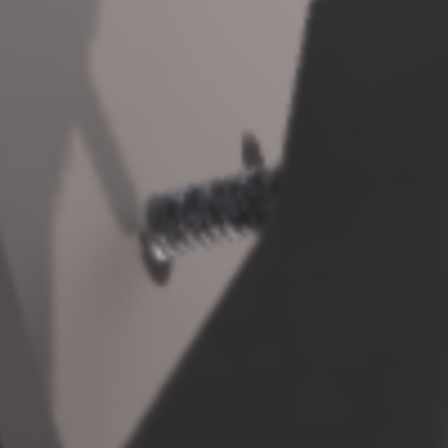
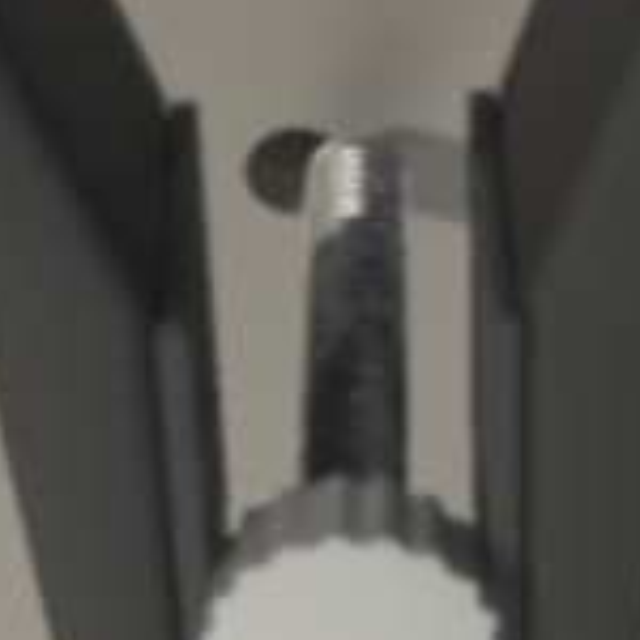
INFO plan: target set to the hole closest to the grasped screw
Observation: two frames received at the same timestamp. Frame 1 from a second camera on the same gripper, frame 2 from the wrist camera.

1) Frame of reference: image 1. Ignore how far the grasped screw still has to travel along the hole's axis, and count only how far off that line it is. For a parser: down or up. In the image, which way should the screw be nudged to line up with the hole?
down

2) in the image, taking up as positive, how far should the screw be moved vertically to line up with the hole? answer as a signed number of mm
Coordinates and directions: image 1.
-1.7 mm

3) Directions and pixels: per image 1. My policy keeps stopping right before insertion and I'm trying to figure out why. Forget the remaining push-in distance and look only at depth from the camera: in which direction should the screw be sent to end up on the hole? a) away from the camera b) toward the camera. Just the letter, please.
a
